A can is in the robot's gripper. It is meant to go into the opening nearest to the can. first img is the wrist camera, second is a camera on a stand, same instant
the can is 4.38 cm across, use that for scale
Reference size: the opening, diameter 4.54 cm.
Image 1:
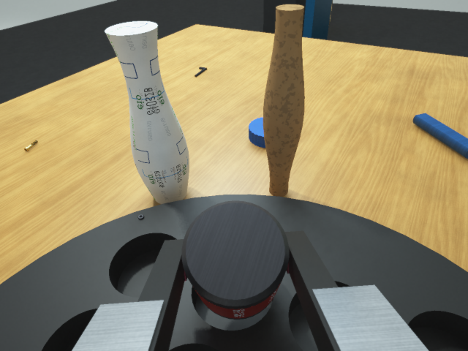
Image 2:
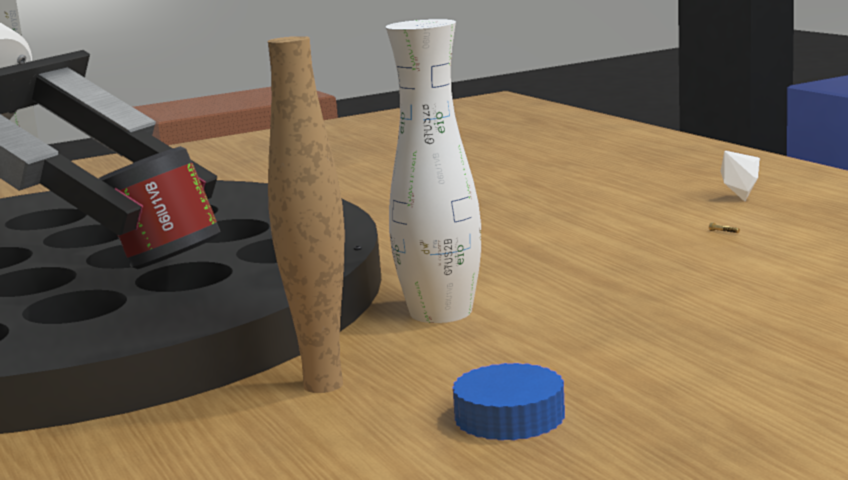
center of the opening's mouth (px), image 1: x=232, y=288
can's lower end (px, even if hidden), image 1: x=236, y=274
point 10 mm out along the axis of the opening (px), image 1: x=231, y=278
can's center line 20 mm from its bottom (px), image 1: x=236, y=264
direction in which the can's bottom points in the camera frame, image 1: [0.02, 0.51, 0.86]
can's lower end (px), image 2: x=177, y=252
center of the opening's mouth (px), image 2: x=184, y=276
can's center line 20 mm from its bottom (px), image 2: x=161, y=212
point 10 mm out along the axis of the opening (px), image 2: x=181, y=255
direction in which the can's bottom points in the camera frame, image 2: [0.36, 0.92, 0.11]
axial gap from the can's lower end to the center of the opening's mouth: 12.4 mm
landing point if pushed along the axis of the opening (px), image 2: x=181, y=278
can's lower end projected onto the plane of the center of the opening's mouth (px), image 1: x=237, y=287
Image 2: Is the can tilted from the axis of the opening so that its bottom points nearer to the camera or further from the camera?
nearer
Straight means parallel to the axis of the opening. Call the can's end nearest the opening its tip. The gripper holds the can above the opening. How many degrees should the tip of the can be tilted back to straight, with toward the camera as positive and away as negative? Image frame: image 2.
-13°
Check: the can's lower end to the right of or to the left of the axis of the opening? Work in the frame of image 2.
left
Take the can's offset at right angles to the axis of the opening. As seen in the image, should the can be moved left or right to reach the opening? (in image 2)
Right
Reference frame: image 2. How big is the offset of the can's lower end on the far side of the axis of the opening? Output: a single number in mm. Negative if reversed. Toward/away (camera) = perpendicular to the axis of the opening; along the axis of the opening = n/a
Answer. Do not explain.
-2.5
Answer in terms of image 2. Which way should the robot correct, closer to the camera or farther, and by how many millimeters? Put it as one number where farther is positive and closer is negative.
+2.5 mm
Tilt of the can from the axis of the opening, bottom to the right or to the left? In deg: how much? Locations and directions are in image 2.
15 deg right
